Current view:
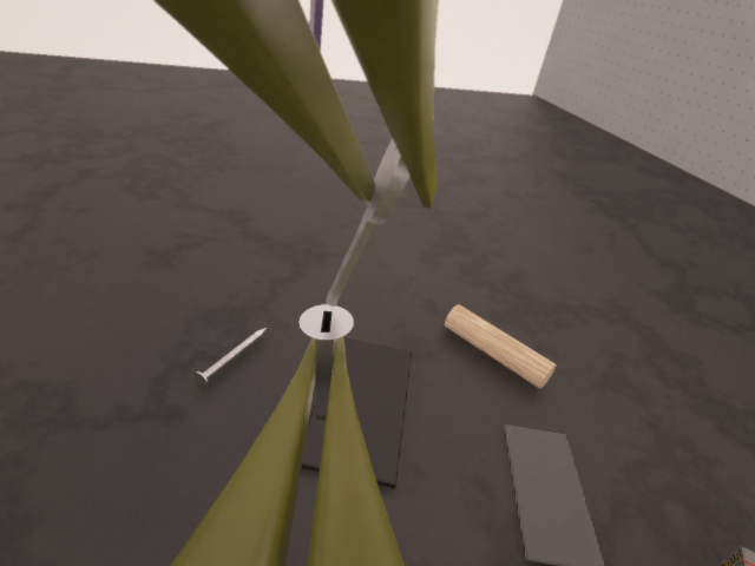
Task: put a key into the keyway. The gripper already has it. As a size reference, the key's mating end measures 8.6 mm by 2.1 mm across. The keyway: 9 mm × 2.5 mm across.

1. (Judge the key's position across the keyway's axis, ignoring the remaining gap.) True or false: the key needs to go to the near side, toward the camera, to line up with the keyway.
True
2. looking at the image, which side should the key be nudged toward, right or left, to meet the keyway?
left
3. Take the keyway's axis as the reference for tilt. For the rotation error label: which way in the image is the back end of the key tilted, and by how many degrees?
Right, 18°
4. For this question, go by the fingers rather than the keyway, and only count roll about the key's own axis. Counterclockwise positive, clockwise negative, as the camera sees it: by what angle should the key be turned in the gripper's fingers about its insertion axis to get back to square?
-21°
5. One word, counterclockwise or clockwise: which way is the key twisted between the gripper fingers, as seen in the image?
counterclockwise
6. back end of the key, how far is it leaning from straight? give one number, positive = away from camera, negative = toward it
-5°
